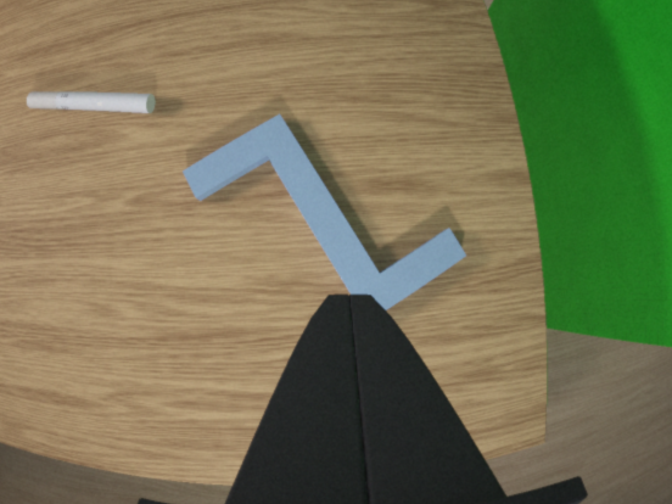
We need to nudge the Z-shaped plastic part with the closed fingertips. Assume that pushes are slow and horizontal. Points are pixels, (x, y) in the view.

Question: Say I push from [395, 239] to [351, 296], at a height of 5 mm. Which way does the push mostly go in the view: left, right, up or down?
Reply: down

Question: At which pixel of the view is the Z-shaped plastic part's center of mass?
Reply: [322, 214]

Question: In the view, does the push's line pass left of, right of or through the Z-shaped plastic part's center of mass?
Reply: Right of it

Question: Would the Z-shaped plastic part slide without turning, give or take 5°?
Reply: No
